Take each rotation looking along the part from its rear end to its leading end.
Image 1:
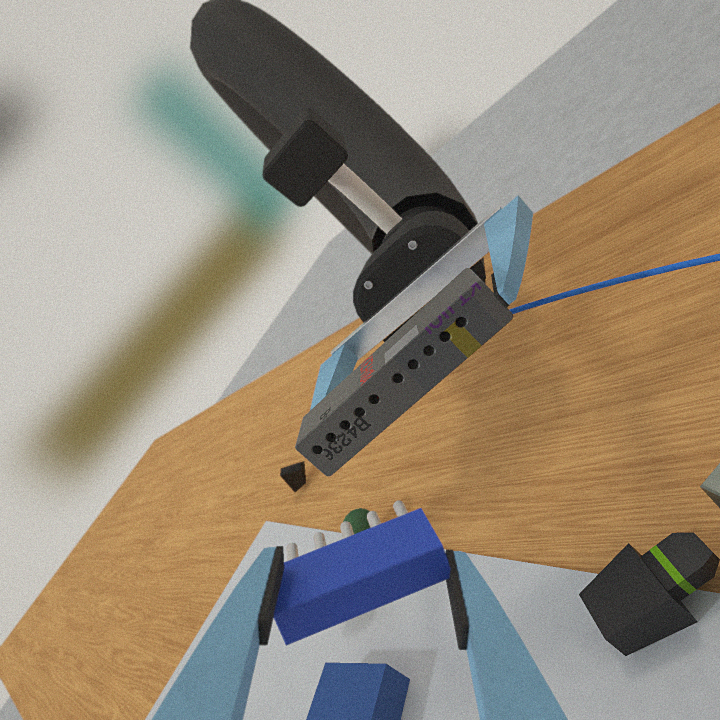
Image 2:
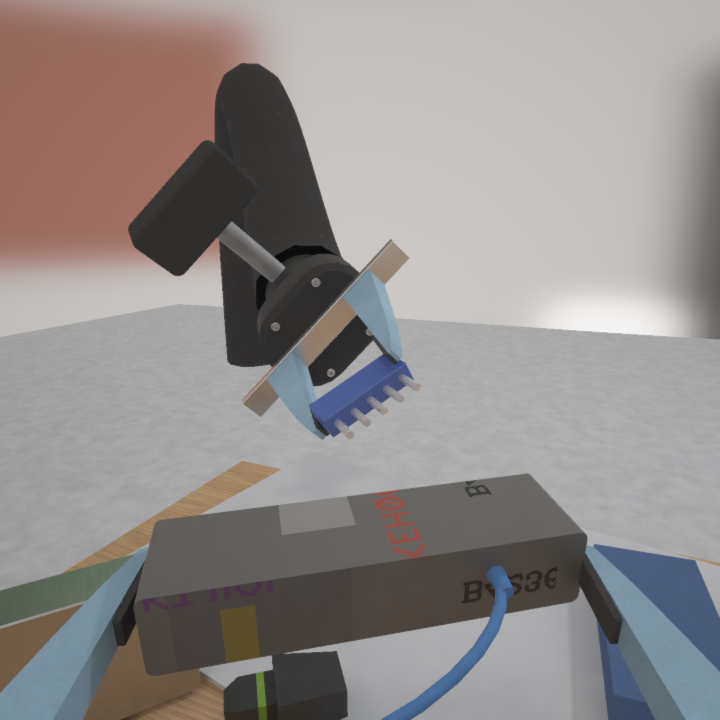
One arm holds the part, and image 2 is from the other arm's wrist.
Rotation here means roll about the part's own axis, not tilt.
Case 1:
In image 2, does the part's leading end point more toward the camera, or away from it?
Toward

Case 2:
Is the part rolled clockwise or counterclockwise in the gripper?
Counterclockwise

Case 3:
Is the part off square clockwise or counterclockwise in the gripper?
Counterclockwise
